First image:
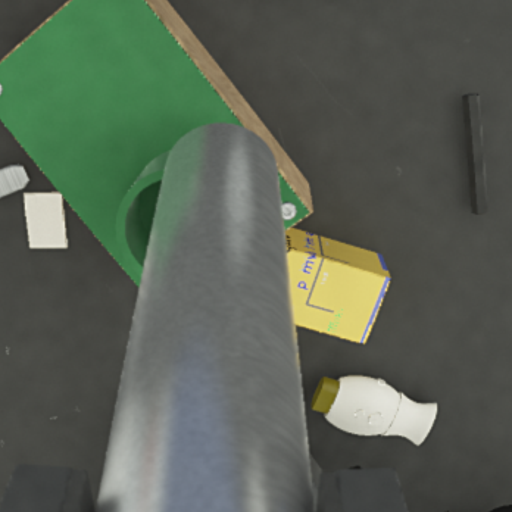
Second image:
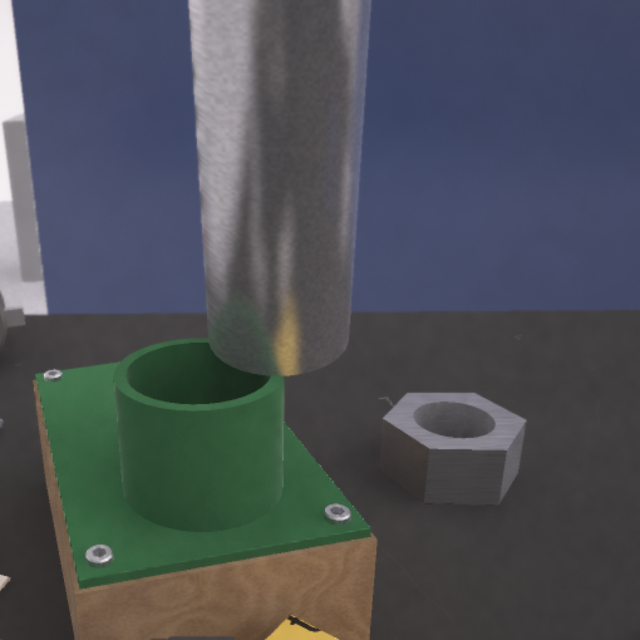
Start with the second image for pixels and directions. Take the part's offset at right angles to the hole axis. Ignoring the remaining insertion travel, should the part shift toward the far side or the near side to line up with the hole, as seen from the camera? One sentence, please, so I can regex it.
It should shift toward the near side.
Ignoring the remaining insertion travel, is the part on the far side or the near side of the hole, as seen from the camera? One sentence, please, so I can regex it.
It is on the far side.
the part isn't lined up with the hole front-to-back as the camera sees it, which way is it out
back, away from the camera
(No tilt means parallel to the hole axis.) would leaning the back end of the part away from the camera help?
yes
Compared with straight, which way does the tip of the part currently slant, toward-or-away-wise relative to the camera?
Away from the camera
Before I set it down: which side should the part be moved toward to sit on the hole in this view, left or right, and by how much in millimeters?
Left, 18.5 millimeters
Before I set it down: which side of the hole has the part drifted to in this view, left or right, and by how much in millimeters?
Right, 18.5 millimeters
